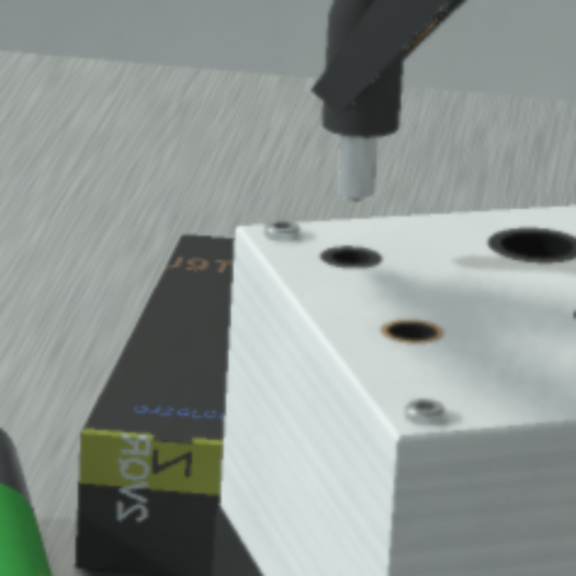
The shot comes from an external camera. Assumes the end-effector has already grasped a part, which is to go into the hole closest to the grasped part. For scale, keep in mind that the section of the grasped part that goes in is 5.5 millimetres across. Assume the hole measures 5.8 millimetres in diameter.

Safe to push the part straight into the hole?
Yes. It's lined up and straight, so slide it straight in.
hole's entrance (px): (351, 257)
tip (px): (355, 196)
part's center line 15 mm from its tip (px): (362, 99)
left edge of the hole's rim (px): (331, 256)
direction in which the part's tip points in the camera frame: [-0.09, 0.96, 0.25]
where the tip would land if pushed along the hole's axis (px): (351, 257)
